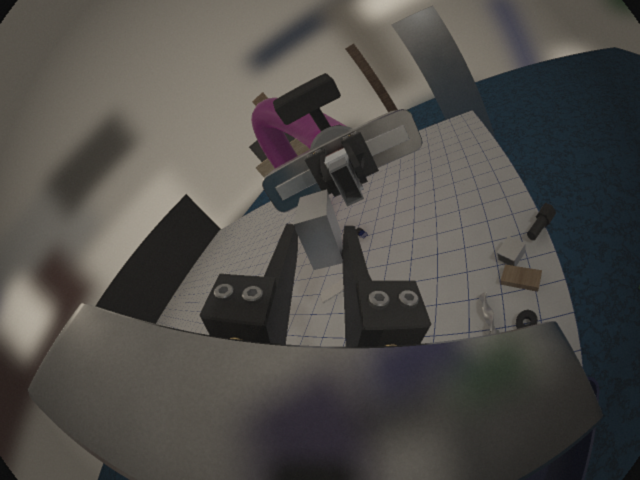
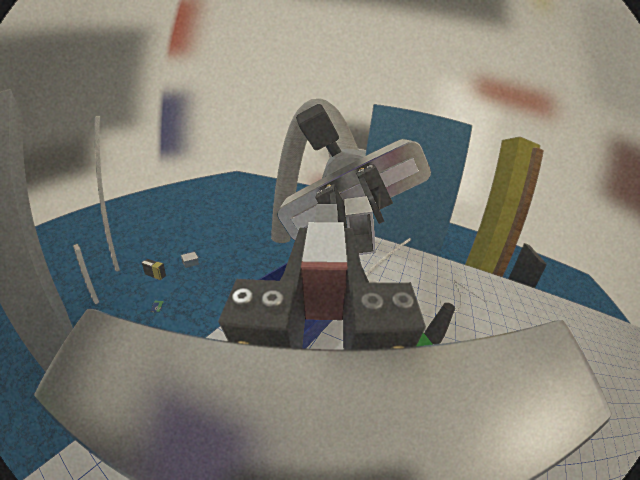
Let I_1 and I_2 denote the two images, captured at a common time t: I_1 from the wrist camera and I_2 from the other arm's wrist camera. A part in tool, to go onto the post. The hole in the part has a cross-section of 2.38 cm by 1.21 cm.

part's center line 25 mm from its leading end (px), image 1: (319,239)
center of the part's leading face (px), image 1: (321,214)
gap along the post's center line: 1.7 mm
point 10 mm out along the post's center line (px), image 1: (348,190)
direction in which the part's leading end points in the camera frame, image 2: [-0.07, 0.45, -0.89]
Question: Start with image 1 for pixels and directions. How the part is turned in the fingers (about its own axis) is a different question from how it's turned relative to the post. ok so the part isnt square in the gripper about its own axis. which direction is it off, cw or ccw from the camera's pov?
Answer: ccw
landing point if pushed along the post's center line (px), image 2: (361,236)
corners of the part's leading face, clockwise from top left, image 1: (300,197), (326,189), (341,231), (316,237)
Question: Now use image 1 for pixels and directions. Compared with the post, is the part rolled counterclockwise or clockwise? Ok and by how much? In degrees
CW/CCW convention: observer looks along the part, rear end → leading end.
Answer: clockwise, 10°
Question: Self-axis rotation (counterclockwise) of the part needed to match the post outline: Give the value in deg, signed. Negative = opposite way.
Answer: 10
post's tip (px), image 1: (346,185)
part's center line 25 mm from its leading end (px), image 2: (358,218)
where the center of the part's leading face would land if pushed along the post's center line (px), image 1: (321,213)
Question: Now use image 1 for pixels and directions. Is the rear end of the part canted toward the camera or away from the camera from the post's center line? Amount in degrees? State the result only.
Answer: away, 6°
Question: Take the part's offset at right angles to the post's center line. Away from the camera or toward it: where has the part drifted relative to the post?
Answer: Away from it
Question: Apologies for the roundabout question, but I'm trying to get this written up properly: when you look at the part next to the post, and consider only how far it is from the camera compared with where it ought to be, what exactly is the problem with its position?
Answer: It's too far from the camera
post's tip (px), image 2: (326,222)
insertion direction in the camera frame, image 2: [-0.04, 0.54, -0.84]
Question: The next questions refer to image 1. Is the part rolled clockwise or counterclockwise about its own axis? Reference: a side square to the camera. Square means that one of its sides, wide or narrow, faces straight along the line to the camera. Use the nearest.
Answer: counterclockwise
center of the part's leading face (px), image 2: (361,234)
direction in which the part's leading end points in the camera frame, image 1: [0.03, -0.55, 0.84]
